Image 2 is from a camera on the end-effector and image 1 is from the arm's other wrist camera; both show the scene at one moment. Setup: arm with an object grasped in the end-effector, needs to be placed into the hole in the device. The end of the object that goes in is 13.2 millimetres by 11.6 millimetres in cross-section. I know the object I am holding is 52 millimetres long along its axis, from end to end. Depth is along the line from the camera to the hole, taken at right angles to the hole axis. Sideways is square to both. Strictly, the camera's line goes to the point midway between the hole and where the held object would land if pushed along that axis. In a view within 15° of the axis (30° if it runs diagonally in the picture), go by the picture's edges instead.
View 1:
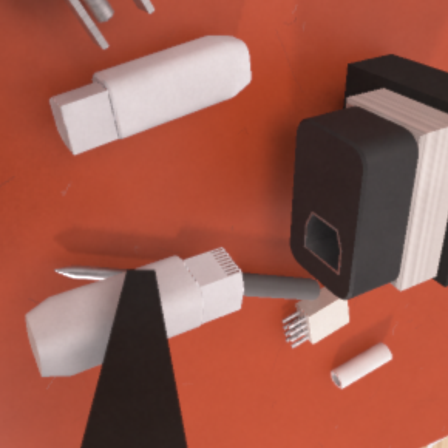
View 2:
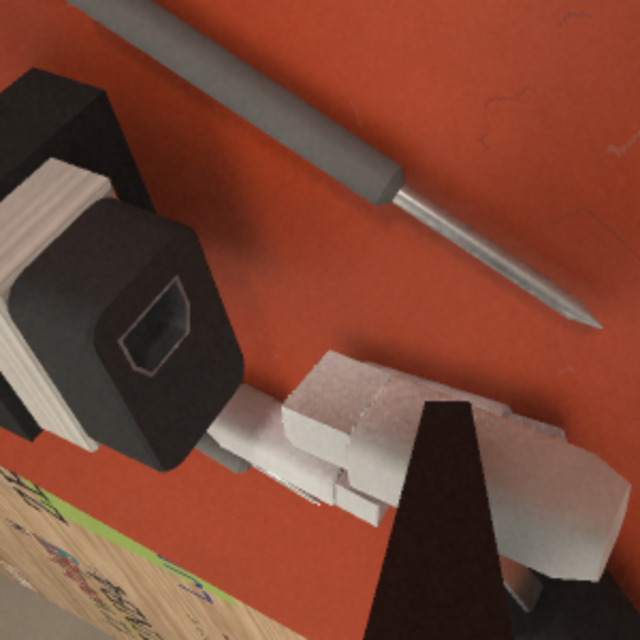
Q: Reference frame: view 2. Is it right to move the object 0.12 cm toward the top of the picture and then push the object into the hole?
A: No. Twist the object 11° anticlockwise, as seen from its back end. Then make that move, and push it straight in.
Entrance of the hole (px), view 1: [322, 240]
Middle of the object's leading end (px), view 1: [230, 274]
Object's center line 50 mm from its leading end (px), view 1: [40, 342]
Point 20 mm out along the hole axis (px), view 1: [262, 262]
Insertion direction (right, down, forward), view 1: [0.90, -0.22, 0.36]
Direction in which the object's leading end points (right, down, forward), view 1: [0.90, -0.22, 0.36]
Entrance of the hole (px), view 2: [159, 330]
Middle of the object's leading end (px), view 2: [307, 401]
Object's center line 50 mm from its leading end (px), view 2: [603, 527]
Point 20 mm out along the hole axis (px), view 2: [255, 371]
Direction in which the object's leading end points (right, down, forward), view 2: [-0.90, -0.28, 0.34]
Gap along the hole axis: 3.07 cm
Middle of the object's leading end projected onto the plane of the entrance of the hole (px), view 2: [156, 337]
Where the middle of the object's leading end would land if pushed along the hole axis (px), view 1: [325, 240]
